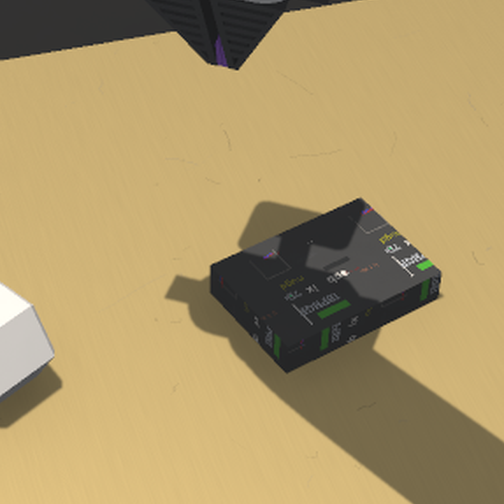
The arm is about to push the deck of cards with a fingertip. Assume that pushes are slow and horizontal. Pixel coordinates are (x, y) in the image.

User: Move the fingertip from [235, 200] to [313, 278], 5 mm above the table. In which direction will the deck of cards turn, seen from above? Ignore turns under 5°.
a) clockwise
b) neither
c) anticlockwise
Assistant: b
